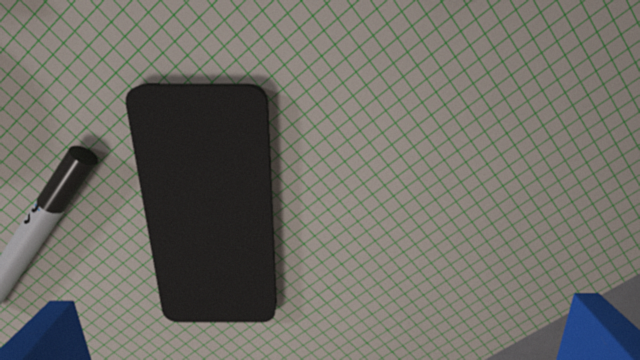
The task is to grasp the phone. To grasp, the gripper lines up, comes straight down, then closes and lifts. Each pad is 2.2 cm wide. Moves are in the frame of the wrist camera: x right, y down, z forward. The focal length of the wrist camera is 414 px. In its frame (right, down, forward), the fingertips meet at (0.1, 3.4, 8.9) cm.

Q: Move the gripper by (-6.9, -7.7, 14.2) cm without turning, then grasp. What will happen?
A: It's held firmly, and lifts cleanly.

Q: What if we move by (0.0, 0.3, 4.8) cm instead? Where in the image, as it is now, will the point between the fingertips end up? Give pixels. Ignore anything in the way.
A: (322, 291)

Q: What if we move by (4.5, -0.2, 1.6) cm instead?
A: (501, 304)

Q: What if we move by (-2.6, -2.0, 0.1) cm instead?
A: (203, 242)

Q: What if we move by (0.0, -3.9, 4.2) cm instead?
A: (322, 164)
